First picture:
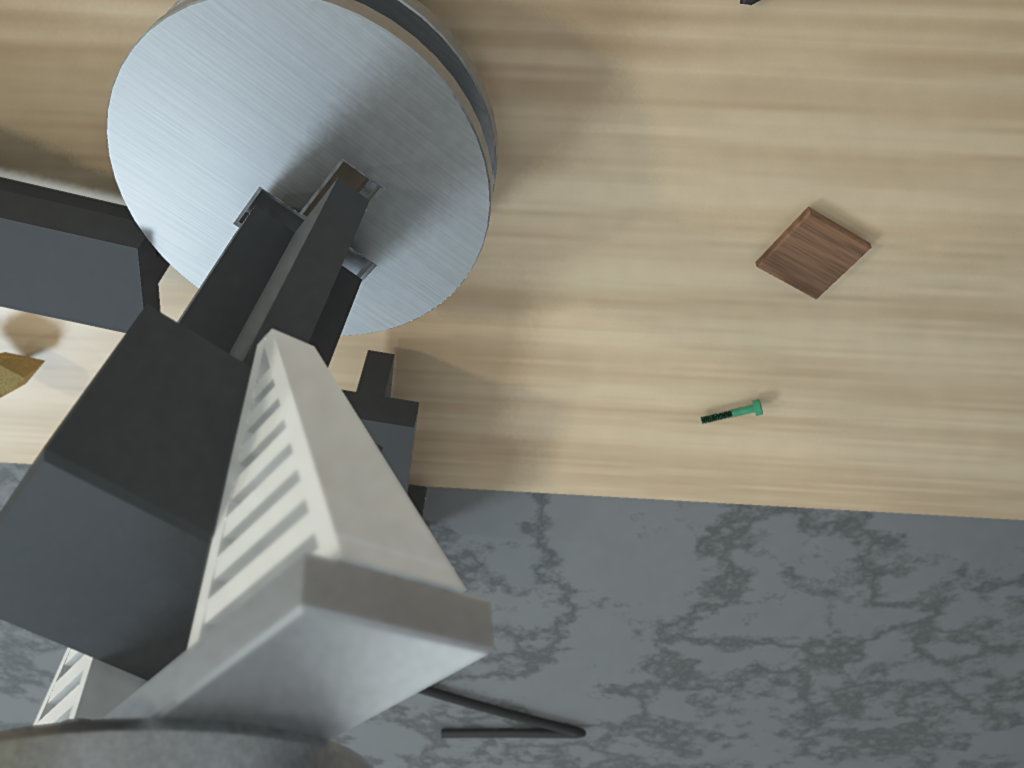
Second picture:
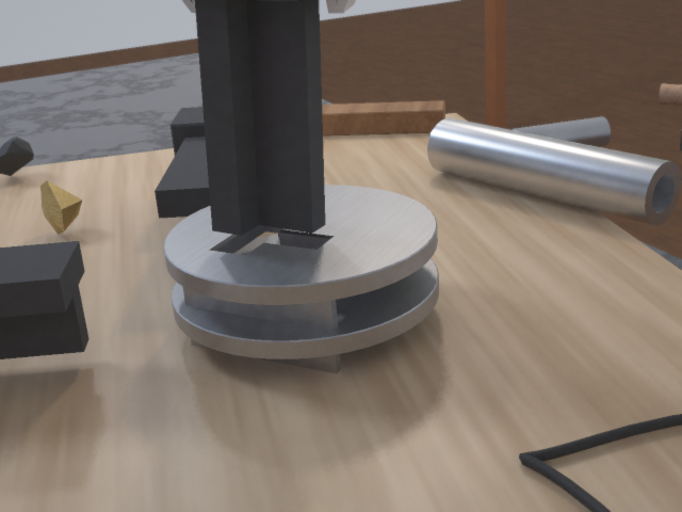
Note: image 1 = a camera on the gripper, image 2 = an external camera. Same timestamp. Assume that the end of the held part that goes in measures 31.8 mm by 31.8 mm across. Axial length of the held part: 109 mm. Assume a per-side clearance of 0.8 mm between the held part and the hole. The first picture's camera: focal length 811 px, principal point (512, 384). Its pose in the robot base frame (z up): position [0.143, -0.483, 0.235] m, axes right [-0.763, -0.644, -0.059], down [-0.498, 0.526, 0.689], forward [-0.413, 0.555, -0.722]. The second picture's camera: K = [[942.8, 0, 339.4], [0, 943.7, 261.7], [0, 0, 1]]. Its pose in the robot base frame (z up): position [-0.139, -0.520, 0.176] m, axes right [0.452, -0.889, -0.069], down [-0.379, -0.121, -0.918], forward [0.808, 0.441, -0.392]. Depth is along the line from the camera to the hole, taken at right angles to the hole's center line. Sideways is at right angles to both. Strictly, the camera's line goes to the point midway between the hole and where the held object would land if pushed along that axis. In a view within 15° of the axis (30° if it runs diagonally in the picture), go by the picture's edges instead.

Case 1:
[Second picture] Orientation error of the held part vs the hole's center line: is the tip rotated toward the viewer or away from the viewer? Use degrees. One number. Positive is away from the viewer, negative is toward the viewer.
-1
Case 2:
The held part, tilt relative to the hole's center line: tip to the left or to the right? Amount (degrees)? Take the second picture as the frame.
left, 3°
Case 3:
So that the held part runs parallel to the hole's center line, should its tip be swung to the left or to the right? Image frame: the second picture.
right
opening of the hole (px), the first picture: (326, 219)
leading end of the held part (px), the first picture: (319, 231)
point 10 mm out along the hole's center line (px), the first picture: (317, 241)
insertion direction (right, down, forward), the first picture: [0.06, -0.69, 0.72]
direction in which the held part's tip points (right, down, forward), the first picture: [0.07, -0.65, 0.76]
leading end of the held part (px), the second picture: (277, 222)
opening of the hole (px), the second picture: (280, 237)
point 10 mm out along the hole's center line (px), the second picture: (277, 209)
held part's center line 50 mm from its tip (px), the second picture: (270, 74)
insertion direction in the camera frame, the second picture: [0.07, 0.92, 0.39]
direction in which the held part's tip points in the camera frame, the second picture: [0.02, 0.93, 0.37]
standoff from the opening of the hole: 5.0 mm
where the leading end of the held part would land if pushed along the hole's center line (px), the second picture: (279, 236)
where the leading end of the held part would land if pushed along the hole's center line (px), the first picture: (324, 220)
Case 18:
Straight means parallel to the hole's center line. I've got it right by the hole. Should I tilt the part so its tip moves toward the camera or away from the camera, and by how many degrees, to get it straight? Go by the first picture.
Tip toward the camera, 2°
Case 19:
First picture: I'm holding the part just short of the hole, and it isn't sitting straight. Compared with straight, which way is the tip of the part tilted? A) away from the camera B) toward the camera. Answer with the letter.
A
